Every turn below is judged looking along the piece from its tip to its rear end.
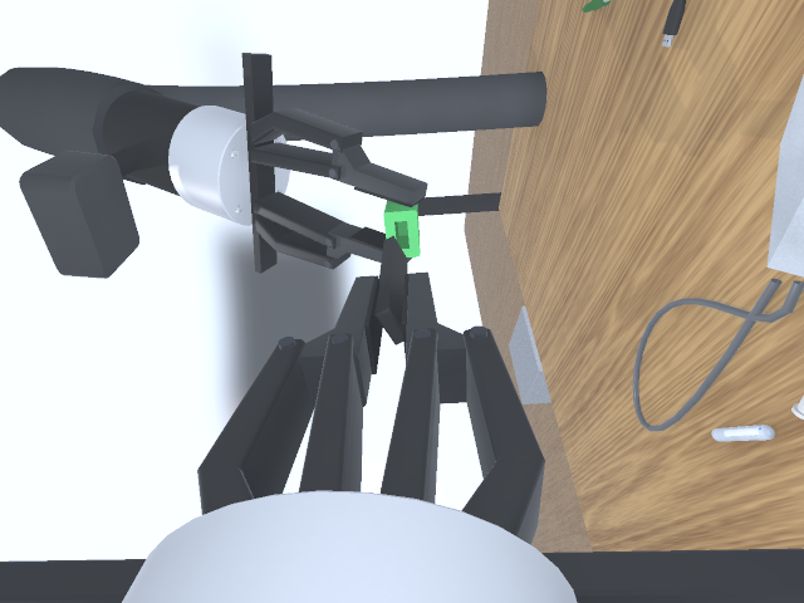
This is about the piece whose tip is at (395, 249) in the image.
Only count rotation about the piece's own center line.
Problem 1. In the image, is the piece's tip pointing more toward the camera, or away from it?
away
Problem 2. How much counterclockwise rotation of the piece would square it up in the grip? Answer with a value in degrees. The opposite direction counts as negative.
24
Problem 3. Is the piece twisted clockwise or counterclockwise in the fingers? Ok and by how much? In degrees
24° clockwise
